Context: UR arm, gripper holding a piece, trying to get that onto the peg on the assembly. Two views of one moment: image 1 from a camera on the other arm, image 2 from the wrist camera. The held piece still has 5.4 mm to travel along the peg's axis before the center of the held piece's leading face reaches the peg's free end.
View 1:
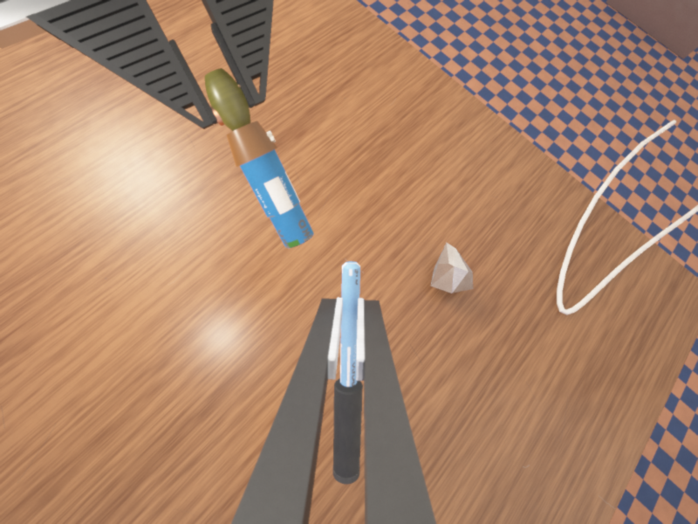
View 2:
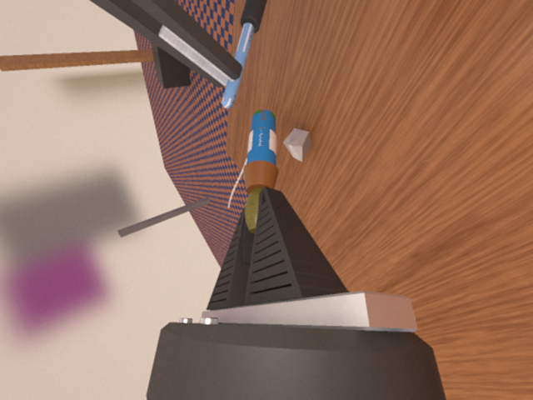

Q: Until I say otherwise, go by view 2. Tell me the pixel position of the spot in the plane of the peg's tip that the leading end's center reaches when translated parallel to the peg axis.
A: [266, 110]
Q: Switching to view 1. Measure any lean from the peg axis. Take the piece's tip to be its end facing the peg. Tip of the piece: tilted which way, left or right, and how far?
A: 24.7° to the right
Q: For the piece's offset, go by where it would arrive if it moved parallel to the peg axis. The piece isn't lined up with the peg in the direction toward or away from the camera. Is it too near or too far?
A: Too far
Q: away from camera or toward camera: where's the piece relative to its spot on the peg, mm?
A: away from camera, 15.4 mm
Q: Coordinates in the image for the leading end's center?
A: [299, 240]
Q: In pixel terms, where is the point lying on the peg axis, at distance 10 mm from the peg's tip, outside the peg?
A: [351, 238]
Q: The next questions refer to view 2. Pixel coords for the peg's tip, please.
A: [226, 106]
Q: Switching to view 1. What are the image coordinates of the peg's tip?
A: [351, 262]
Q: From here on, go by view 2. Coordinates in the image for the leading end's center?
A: [263, 118]
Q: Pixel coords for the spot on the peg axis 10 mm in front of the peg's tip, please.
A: [222, 121]
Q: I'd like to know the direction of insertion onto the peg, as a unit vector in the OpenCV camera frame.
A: [0.24, -0.96, 0.11]
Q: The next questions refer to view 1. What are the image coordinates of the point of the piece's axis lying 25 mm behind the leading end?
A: [272, 187]
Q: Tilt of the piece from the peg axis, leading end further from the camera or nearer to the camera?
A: Further
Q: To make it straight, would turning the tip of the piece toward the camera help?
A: Yes
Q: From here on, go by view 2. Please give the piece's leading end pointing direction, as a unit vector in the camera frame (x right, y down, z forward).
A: [0.03, -0.88, 0.48]
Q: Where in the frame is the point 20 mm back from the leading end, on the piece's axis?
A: [262, 144]
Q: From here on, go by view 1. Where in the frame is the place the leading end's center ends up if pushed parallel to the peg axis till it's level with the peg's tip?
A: [300, 252]
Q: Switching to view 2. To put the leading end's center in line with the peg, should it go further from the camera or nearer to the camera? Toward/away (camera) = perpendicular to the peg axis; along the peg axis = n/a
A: Further
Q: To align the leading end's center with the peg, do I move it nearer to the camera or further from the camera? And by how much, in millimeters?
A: 12.8 mm further
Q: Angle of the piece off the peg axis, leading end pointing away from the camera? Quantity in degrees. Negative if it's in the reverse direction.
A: 24.5
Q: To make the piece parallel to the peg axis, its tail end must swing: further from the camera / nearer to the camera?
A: Further
